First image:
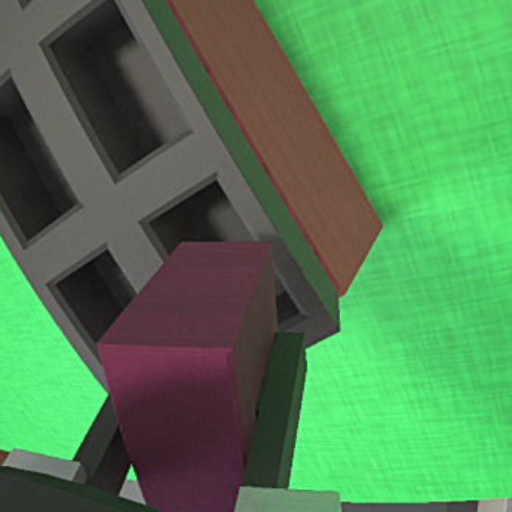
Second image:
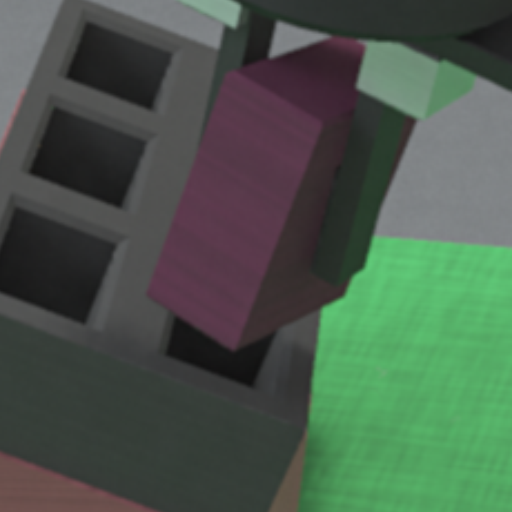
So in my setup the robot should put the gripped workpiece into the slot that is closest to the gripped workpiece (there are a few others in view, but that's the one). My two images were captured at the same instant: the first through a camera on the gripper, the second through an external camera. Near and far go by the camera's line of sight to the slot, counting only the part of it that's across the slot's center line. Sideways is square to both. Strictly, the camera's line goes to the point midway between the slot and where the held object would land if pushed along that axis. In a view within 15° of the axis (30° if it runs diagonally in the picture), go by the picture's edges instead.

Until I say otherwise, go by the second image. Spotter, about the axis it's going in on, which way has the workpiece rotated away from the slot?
Clockwise
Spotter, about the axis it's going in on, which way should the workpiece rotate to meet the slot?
Counterclockwise
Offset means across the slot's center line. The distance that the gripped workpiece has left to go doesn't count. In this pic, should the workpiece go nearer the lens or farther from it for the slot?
Farther
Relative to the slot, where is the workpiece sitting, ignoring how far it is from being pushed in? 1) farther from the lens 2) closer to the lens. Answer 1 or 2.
2
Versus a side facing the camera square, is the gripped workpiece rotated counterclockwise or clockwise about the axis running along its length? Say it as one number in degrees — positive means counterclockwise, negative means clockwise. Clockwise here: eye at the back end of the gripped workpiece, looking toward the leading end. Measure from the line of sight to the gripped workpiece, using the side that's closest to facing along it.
-24
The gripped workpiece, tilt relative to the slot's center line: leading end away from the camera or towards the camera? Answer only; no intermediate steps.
away
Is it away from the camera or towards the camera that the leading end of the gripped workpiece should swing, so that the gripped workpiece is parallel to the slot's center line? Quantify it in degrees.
towards, 2°
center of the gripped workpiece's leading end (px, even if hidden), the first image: (234, 319)
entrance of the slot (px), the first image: (222, 270)
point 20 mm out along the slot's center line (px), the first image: (207, 295)
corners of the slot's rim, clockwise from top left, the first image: (146, 223), (215, 180), (300, 315), (231, 351)
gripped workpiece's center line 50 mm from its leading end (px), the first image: (190, 435)
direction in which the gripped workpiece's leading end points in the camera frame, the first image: [-0.02, -0.28, 0.96]
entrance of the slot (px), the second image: (231, 326)
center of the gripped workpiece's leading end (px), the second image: (245, 299)
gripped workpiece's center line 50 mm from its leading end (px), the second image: (323, 99)
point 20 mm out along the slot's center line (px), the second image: (263, 250)
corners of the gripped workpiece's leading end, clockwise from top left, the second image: (150, 298), (258, 250), (337, 299), (231, 351)
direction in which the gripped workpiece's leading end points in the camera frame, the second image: [-0.26, 0.80, 0.54]
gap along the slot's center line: 12.6 mm
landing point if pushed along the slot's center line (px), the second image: (225, 346)
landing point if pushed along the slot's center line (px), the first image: (241, 301)
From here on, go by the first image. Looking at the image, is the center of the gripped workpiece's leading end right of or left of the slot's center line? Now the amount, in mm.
right, 9.2 mm
